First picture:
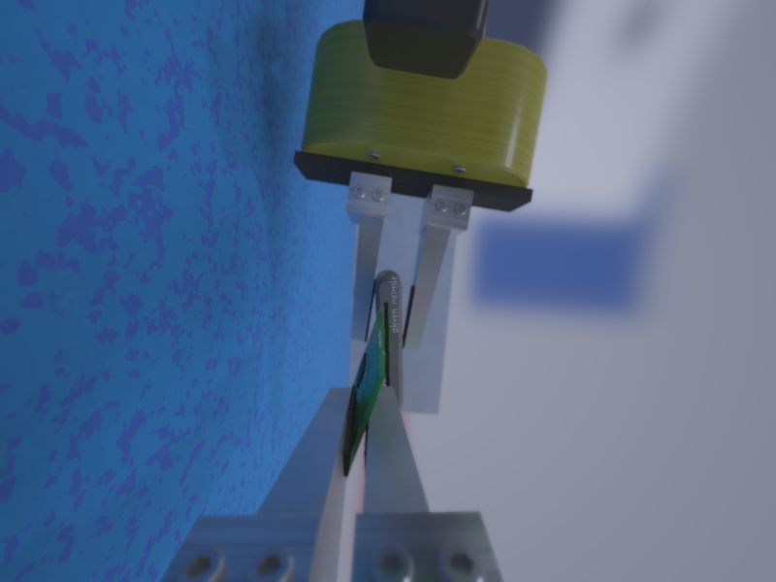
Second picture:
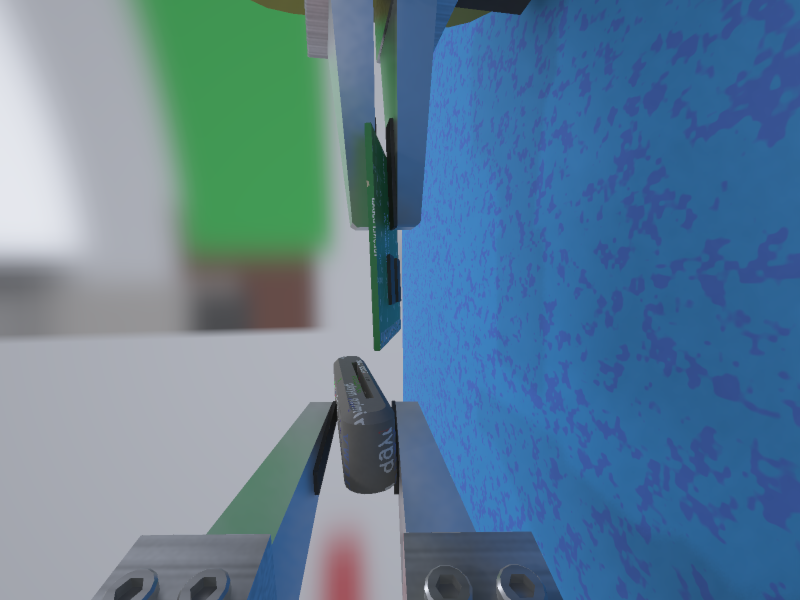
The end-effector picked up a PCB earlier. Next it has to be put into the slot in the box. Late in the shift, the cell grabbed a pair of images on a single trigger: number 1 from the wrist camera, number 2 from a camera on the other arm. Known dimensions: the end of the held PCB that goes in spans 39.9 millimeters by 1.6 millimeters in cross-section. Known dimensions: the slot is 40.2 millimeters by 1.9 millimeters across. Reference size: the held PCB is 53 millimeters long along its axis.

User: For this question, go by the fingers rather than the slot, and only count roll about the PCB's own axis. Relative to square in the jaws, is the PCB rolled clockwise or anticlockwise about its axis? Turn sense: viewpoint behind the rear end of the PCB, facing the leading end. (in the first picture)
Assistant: clockwise

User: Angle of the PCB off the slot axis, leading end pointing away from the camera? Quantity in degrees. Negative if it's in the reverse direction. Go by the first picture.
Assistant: 0.0

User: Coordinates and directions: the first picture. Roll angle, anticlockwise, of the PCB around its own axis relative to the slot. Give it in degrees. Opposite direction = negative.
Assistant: -20.0

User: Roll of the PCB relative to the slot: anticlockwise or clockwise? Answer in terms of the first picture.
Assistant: clockwise

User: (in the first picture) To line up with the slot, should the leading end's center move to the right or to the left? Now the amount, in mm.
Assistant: right, 9 mm

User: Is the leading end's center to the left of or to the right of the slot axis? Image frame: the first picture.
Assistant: left
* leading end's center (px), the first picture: (365, 355)
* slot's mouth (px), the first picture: (386, 346)
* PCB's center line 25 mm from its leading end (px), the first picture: (362, 387)
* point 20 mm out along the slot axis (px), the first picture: (388, 367)
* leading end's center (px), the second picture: (390, 338)
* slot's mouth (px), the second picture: (360, 376)
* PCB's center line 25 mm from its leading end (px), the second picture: (386, 251)
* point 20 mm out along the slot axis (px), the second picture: (357, 307)
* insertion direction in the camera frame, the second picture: [0.04, 1.00, 0.04]
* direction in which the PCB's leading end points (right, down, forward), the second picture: [0.04, 1.00, 0.04]
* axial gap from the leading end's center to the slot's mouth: 11 mm
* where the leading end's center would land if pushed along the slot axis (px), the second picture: (391, 374)
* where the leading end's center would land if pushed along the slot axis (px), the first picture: (366, 344)

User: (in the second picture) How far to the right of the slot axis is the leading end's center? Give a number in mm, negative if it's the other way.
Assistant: 9

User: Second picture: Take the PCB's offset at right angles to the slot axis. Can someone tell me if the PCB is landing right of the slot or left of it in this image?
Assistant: It's landing right of it.
